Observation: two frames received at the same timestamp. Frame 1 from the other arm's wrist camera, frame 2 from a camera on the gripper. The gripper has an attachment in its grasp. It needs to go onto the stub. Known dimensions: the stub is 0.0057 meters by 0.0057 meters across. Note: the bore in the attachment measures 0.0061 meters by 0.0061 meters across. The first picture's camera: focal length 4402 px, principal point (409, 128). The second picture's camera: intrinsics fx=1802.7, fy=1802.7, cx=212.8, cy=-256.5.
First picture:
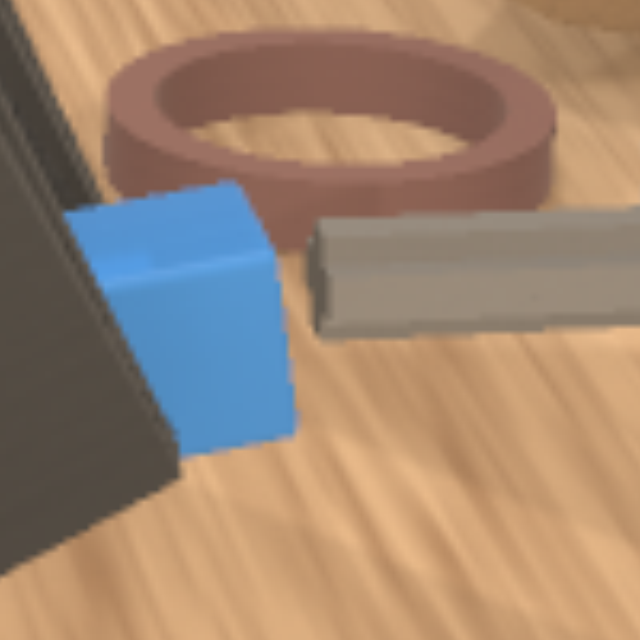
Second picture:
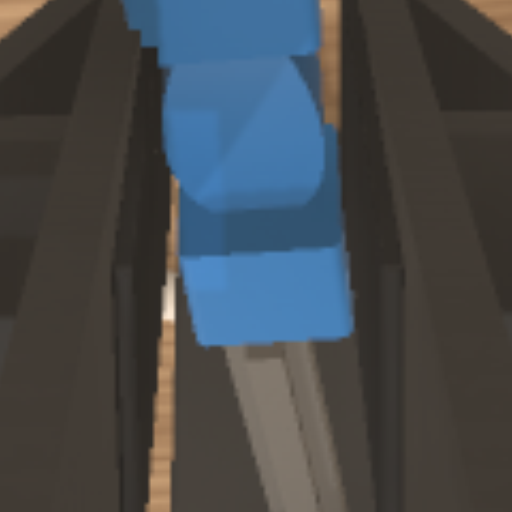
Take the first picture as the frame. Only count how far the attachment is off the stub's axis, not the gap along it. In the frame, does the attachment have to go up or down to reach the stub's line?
It has to go up in the frame.
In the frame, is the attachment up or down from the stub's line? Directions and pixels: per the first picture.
It's down from the line in the frame.
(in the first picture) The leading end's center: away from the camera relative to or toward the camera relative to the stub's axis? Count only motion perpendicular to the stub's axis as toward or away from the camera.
Away
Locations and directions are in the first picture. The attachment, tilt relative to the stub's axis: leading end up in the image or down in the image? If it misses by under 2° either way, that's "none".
Up
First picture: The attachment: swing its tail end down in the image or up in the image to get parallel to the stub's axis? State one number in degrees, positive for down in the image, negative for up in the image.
-8
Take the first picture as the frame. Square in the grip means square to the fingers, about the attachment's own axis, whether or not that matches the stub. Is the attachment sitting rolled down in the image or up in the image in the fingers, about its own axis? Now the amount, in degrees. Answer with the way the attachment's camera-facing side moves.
Down, 1°
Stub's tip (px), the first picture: (316, 280)
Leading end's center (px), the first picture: (268, 306)
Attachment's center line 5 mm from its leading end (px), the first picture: (172, 325)
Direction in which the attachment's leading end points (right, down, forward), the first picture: [0.97, -0.18, 0.17]
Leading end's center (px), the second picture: (274, 279)
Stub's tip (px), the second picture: (263, 320)
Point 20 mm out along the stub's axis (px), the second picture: (223, 161)
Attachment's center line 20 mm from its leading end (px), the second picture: (238, 74)
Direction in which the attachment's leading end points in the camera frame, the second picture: [0.13, 0.81, 0.57]
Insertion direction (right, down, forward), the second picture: [0.14, 0.71, 0.69]
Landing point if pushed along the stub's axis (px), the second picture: (278, 296)
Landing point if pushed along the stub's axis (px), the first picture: (310, 304)
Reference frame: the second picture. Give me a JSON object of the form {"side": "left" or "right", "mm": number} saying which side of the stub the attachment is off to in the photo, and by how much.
{"side": "right", "mm": 1}
